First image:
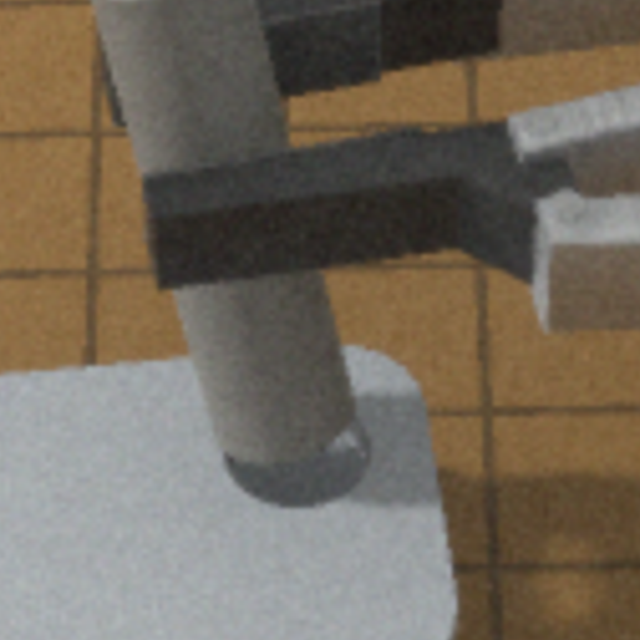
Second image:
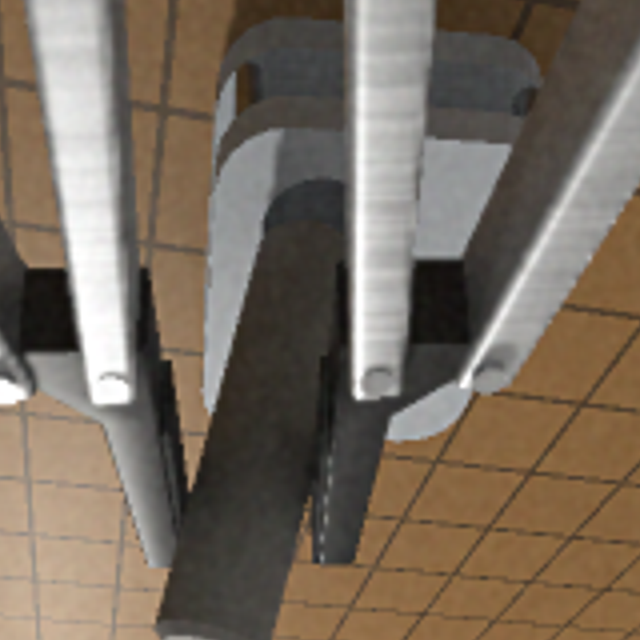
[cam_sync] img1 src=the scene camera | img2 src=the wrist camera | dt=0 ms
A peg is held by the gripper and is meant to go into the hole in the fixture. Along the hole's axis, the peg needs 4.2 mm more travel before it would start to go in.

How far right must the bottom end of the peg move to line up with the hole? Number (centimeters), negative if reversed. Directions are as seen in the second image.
0.09
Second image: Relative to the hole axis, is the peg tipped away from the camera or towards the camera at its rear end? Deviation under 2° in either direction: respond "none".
away
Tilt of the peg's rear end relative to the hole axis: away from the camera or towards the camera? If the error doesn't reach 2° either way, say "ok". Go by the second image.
away
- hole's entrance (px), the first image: (298, 451)
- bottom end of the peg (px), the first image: (287, 429)
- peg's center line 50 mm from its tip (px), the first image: (207, 130)
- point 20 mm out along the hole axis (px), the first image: (296, 355)
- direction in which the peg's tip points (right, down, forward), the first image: [0.23, 0.70, 0.67]
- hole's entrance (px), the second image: (317, 230)
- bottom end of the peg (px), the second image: (313, 254)
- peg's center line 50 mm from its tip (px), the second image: (247, 502)
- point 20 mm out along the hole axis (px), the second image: (320, 317)
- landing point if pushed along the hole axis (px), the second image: (313, 237)
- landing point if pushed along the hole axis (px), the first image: (287, 448)
